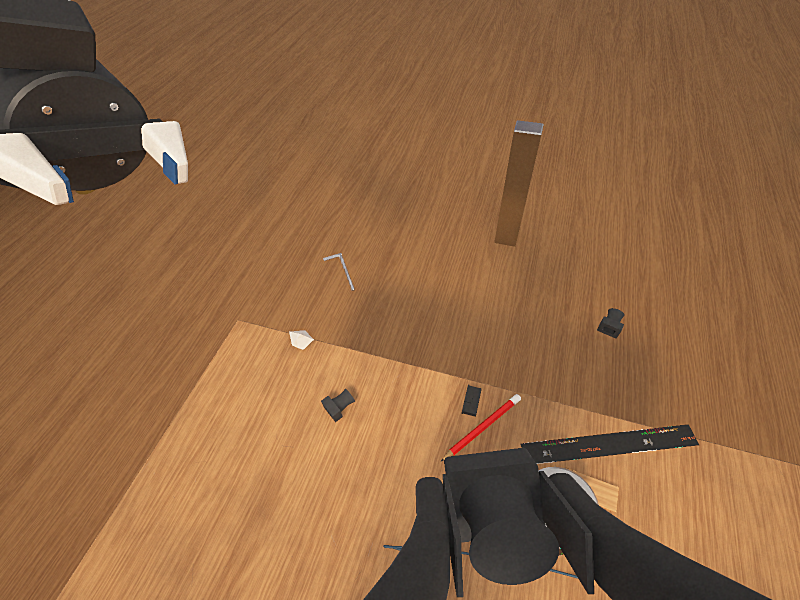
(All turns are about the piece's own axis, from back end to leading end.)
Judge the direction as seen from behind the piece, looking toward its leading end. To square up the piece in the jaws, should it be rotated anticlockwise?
no
